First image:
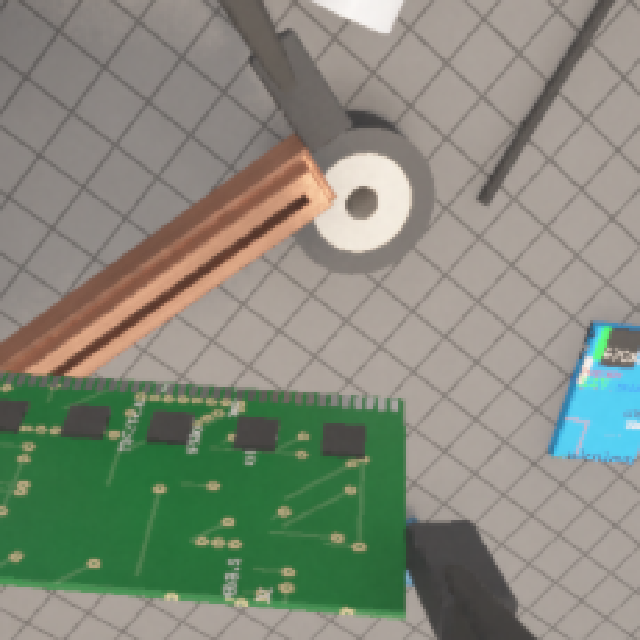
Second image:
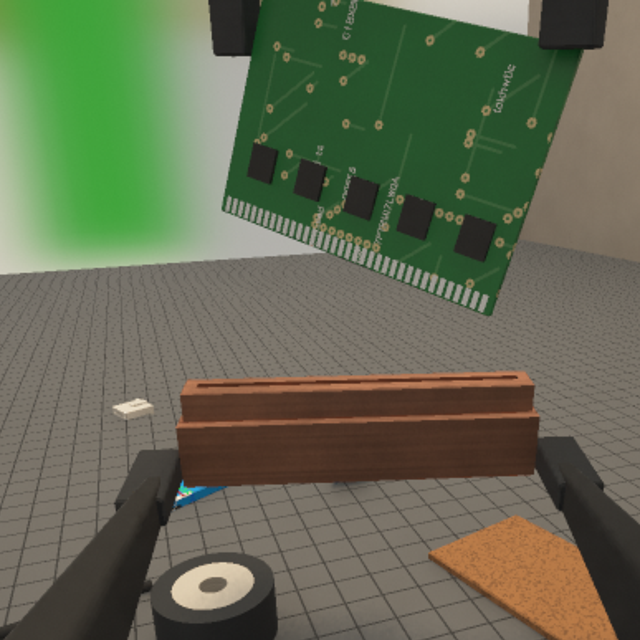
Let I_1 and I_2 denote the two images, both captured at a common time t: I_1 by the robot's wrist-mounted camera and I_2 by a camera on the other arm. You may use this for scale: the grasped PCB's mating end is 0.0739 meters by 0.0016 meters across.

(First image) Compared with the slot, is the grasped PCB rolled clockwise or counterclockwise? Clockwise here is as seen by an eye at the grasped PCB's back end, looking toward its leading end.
clockwise
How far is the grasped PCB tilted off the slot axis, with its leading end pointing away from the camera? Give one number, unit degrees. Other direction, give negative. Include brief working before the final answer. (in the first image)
Leading end at (189,387)
50 mm back along its center line: (137,587)
If it were straight, that would be at (212,532)
The difference has a component of 52.9 px away from the camera
At about 6.27 px/mm, that's 52.9 / 6.27 = 8.4 mm
Its back end leans asin(8.4 / 50) = 10° that way, so its leading end points toward the camera
=> -10
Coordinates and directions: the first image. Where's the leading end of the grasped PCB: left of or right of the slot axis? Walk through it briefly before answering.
Leading end at (189,387), slot at (145,311)
Gap along the axis ≈ 26.9 mm
Pushed straight in, it lands at (180,333)
Its miss has a component of 31.8 px right
Scale that way ≈ 5.21 px/mm
Offset = 31.8 / 5.21 = 6.1 mm
=> right
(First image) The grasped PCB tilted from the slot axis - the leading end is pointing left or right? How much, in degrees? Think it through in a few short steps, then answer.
Leading end at (189,387)
50 mm back along its center line: (137,587)
If it were straight, that would be at (212,532)
The difference has a component of 81.9 px left
At about 7.34 px/mm, that's 81.9 / 7.34 = 11.2 mm
Its back end leans asin(11.2 / 50) = 13° that way, so its leading end points right
=> right, 13°
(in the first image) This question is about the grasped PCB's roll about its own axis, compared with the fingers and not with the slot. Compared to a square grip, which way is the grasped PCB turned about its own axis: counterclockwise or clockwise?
counterclockwise
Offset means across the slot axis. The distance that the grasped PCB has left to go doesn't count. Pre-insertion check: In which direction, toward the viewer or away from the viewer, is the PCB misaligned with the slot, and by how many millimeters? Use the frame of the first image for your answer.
Away from the viewer, 5.3 mm
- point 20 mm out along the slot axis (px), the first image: (148,348)
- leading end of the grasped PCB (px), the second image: (344,258)
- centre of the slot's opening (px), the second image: (359,381)
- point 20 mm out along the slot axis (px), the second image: (358,297)
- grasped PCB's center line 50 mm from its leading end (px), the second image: (407,17)
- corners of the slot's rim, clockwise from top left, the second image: (201,383), (512,375), (514,379), (200,387)
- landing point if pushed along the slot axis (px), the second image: (346,369)
